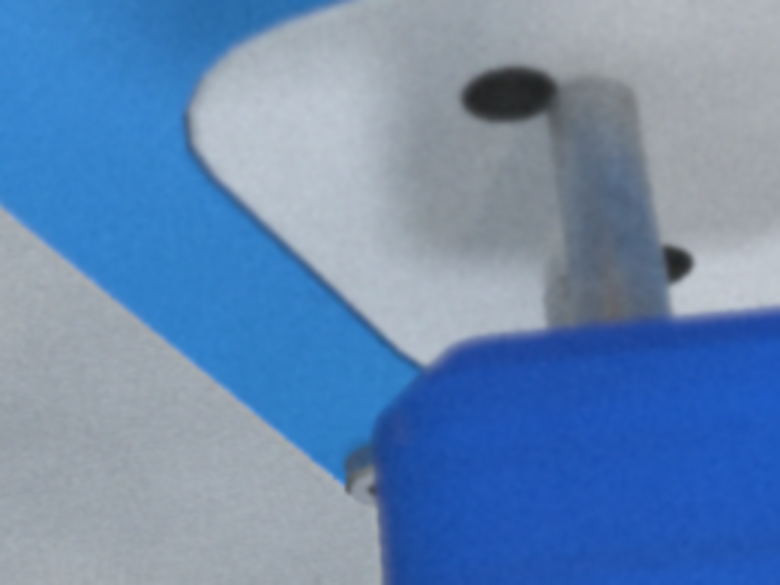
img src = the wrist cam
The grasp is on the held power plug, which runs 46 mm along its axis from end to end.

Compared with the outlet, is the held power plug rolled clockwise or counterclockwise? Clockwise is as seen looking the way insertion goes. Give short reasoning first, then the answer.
Across its tip, its midline runs from (544, 200) to (625, 193)
Matched to the outlet, that would run from (548, 208) to (622, 184)
So it's rolled about 24° clockwise
Final answer: Clockwise
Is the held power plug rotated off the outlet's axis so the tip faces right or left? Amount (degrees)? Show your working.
Tip at (585, 196)
10 mm back along its center line: (611, 373)
If it were straight, that would be at (608, 370)
The difference has a component of 2.8 px right
At about 20.48 px/mm, that's 2.8 / 20.48 = 0.1 mm
Its rear end leans asin(0.1 / 10) = 1° that way, so its tip points left
Final answer: Left, 1°
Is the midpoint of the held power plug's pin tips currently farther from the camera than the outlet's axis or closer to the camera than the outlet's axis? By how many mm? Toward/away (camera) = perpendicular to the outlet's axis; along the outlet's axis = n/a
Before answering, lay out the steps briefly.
Tip at (585, 196), outlet at (584, 186)
Gap along the axis ≈ 0.5 mm
Pushed straight in, it lands at (583, 187)
Its miss has a component of 1.3 px farther from the camera
Scale that way ≈ 10.47 px/mm
Offset = 1.3 / 10.47 = 0.1 mm
Final answer: Farther, 0.1 mm
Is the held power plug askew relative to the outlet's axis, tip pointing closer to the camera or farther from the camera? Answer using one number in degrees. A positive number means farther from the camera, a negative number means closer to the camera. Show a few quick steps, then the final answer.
Tip at (585, 196)
10 mm back along its center line: (611, 373)
If it were straight, that would be at (608, 370)
The difference has a component of 3.6 px farther from the camera
At about 9.82 px/mm, that's 3.6 / 9.82 = 0.4 mm
Its rear end leans asin(0.4 / 10) = 2° that way, so its tip points closer to the camera
Final answer: -2
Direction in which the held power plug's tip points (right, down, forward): [-0.11, -0.77, 0.63]
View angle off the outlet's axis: 57°
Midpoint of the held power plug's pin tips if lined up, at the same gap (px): (585, 195)
